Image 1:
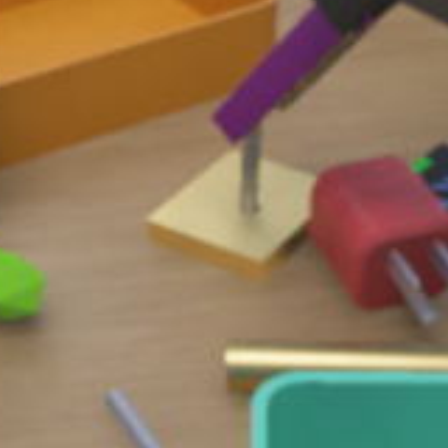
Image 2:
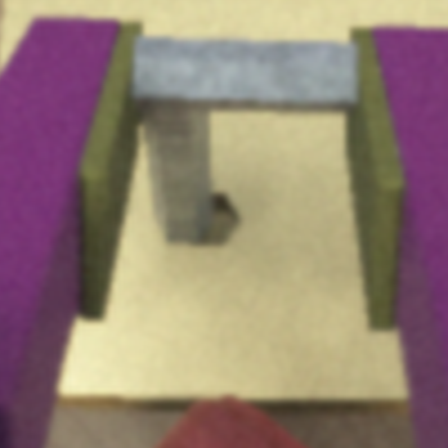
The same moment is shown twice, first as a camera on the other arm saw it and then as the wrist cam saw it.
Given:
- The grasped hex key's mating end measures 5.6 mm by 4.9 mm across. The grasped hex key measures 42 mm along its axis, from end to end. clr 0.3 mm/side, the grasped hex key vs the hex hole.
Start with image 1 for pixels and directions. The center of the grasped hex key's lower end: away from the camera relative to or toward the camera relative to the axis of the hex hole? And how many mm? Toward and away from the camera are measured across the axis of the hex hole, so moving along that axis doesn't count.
toward, 2.3 mm
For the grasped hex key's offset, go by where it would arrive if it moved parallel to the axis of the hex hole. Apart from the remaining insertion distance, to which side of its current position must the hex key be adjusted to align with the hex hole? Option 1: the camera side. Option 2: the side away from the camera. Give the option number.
2
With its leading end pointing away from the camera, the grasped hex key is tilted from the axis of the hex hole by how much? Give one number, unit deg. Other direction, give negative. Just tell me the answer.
-3.3
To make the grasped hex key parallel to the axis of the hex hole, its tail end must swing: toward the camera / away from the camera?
toward
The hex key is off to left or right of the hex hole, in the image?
Left
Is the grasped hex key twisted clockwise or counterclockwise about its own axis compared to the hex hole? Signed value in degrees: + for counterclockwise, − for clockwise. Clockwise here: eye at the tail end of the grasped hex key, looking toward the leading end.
0.0
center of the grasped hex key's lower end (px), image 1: (248, 211)
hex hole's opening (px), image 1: (251, 207)
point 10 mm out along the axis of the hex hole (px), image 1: (251, 179)
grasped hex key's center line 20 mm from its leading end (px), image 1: (251, 151)
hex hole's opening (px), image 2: (209, 219)
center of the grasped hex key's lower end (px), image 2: (183, 221)
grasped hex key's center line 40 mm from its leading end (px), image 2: (172, 71)
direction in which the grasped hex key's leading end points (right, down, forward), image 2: [0.04, 0.50, 0.87]
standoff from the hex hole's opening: 0.3 mm
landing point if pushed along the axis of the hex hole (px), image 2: (183, 222)
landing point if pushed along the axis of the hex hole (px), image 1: (248, 212)
